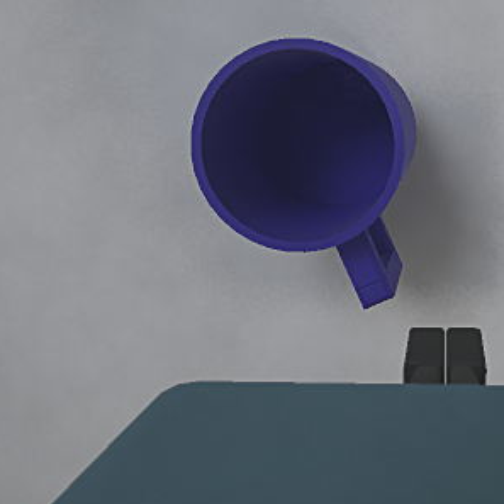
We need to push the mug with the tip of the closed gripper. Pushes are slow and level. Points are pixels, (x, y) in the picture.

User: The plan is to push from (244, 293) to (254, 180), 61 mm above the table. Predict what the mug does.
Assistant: It slides, and turns clockwise by about 20° (seen from above).

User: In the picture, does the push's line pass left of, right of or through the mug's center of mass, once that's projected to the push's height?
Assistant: Left of it
